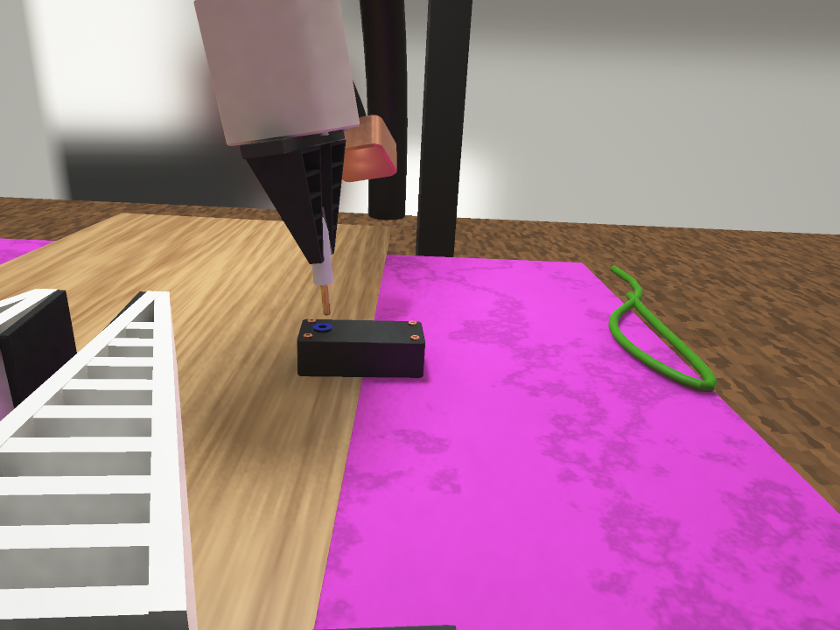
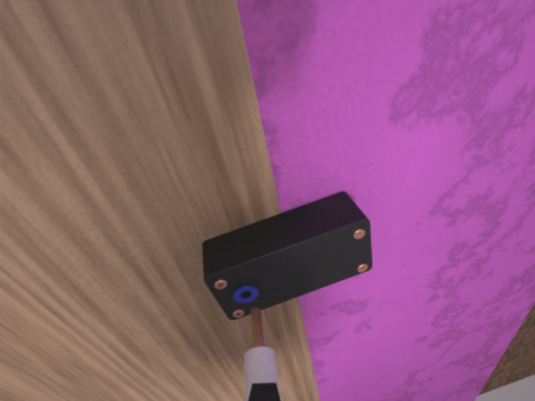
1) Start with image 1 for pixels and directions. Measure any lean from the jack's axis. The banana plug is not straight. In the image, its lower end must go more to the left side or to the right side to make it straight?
left
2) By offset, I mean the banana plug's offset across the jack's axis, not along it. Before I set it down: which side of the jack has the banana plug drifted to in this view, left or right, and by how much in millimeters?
Right, 2.5 millimeters
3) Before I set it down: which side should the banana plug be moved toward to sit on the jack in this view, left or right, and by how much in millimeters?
Left, 2.5 millimeters
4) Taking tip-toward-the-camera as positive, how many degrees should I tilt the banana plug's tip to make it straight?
-4 degrees
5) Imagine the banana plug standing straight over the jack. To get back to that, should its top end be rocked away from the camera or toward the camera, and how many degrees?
Toward the camera, 4 degrees.
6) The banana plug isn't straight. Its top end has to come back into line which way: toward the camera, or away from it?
toward
